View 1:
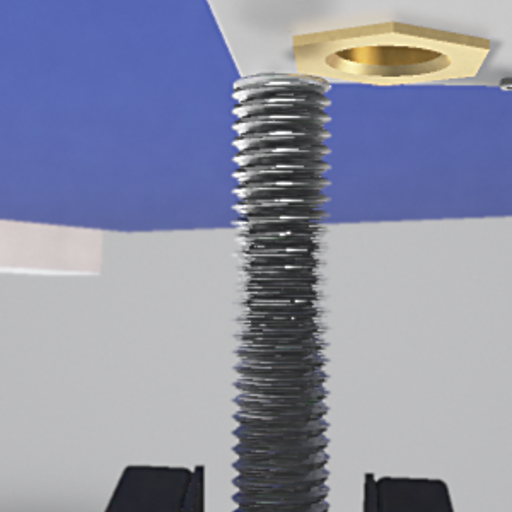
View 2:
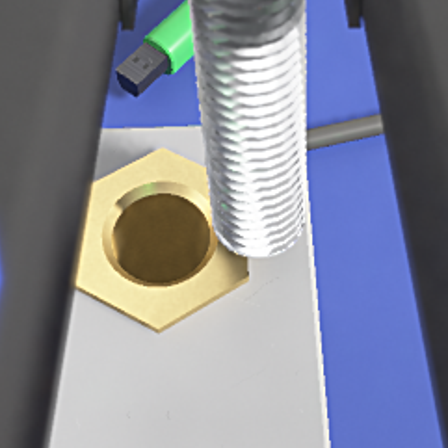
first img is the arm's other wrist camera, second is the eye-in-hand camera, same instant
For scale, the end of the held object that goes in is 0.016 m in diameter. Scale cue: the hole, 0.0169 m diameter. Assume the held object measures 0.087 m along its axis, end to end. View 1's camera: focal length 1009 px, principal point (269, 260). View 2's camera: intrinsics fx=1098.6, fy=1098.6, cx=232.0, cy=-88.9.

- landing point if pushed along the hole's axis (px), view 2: (258, 229)
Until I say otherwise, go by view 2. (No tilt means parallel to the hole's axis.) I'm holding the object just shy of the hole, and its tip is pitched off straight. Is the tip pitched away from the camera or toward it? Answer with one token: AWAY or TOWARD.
TOWARD
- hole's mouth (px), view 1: (387, 61)
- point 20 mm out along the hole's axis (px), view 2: (153, 166)
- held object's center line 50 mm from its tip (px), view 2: (247, 16)
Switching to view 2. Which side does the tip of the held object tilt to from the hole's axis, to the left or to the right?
right
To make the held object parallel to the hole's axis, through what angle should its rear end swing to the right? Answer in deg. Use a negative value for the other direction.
2
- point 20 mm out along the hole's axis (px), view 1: (383, 187)
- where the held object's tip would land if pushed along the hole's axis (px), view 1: (282, 60)
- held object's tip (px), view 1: (281, 82)
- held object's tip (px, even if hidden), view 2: (258, 218)
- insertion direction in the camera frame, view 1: [0.04, -1.00, 0.05]
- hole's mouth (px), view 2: (160, 232)
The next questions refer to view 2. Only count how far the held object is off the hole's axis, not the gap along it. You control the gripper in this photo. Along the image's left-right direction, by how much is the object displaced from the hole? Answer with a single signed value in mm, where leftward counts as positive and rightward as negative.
-16.7 mm
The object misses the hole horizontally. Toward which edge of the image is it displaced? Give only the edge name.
right
